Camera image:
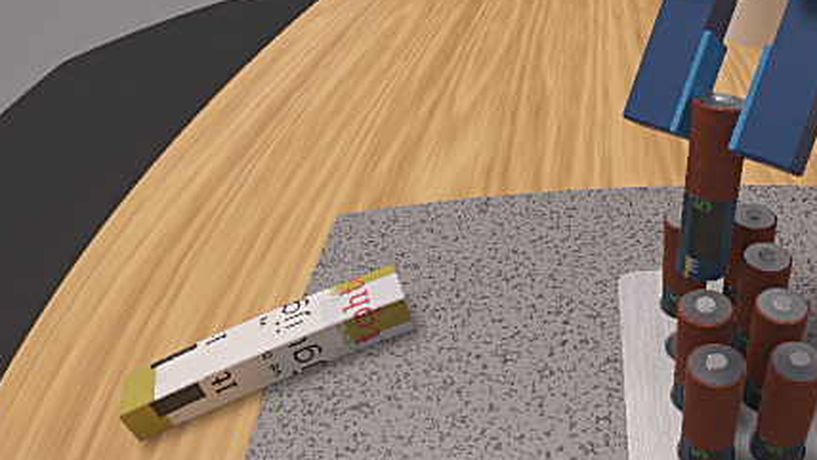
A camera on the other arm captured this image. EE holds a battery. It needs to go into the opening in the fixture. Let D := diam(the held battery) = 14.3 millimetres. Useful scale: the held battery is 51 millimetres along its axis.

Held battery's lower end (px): [701, 269]
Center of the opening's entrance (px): [690, 346]
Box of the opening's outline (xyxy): [666, 329, 713, 363]
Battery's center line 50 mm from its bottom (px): [723, 100]
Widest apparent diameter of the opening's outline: 48 px
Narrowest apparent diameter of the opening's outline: 34 px
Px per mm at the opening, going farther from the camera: 2.3
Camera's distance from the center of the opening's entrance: 20.9 cm
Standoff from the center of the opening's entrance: 28.8 mm
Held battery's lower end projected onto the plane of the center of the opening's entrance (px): [695, 340]
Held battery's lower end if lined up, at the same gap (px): [695, 274]

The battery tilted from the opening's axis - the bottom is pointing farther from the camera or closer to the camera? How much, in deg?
Closer, 7°

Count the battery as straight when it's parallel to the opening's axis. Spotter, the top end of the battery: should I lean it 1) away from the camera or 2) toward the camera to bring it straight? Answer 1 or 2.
2

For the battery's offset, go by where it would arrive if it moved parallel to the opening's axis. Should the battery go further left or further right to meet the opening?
left

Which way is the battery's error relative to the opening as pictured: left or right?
Right

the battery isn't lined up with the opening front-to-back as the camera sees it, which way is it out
back, away from the camera

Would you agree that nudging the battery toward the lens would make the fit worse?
No
